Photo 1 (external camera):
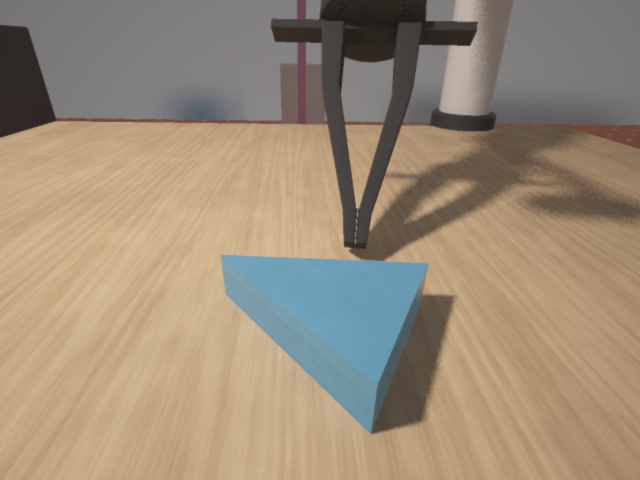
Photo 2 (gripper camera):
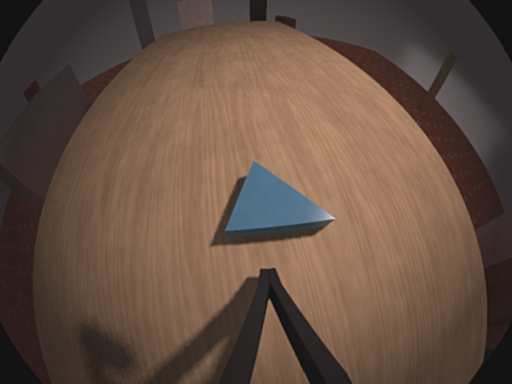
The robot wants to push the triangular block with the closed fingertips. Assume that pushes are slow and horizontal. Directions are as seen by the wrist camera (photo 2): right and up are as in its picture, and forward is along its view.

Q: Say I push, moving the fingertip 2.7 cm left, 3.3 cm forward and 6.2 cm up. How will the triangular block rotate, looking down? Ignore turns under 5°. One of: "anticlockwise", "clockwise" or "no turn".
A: clockwise

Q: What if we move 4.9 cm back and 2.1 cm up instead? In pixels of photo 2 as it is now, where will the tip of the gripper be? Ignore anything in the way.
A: (274, 284)

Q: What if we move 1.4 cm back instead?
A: (268, 285)
